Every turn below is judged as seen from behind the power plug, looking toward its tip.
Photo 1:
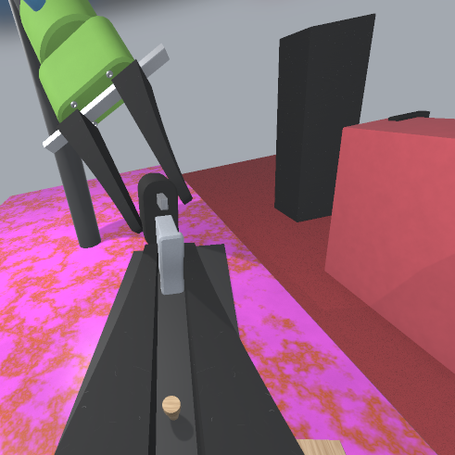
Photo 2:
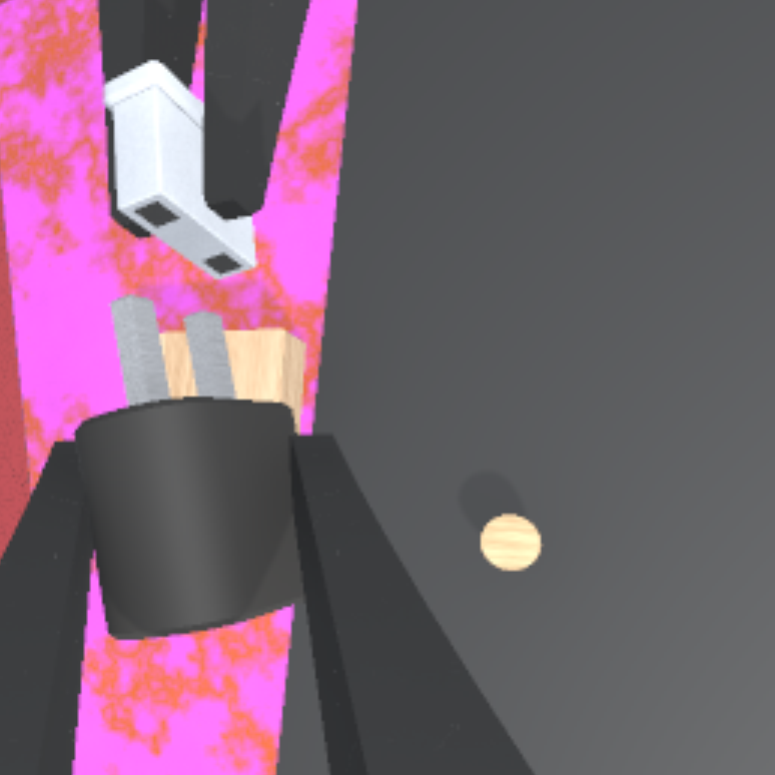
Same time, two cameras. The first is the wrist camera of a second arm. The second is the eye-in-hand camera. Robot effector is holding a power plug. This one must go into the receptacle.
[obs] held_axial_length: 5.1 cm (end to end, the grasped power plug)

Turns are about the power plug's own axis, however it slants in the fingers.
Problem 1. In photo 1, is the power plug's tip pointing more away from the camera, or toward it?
Toward
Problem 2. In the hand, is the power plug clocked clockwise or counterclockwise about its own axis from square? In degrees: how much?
Counterclockwise, 31°
